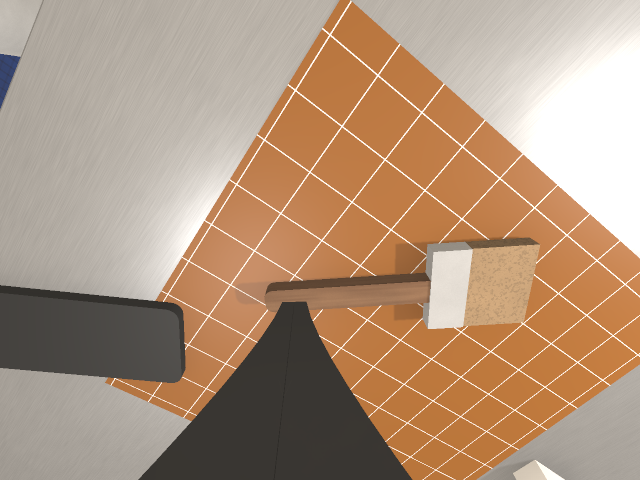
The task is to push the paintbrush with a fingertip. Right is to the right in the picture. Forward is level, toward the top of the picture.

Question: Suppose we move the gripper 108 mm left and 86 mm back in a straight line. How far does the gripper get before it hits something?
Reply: All the way
